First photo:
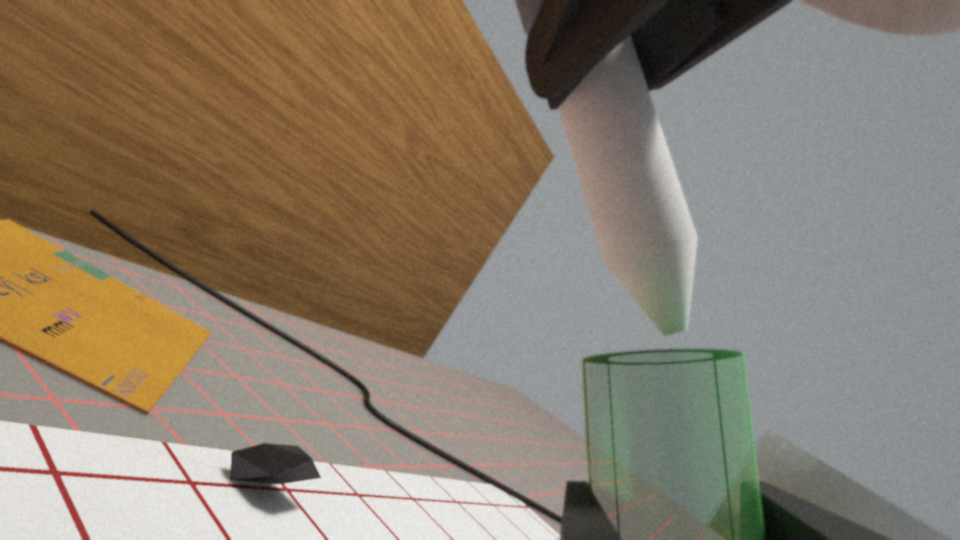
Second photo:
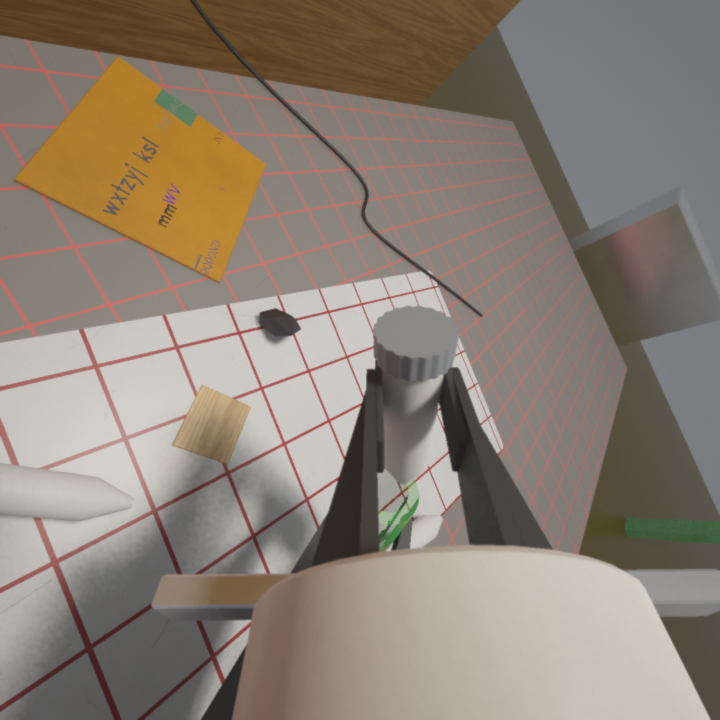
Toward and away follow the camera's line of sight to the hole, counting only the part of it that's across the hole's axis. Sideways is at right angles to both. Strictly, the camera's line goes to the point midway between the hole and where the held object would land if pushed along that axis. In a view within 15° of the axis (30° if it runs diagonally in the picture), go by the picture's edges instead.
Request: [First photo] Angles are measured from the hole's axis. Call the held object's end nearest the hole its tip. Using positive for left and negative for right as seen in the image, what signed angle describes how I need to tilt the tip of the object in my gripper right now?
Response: 12°

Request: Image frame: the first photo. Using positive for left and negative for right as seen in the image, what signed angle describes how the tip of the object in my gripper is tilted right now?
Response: -12°

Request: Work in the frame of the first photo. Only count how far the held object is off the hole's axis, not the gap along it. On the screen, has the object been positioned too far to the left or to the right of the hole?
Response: It has been positioned too far to the right.

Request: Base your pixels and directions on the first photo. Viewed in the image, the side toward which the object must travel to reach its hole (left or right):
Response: Left

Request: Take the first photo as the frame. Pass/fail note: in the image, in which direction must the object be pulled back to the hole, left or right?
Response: Left

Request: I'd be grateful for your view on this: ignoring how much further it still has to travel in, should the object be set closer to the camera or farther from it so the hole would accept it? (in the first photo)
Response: closer

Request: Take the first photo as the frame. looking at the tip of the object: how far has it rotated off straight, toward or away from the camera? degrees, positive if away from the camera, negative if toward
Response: +7°
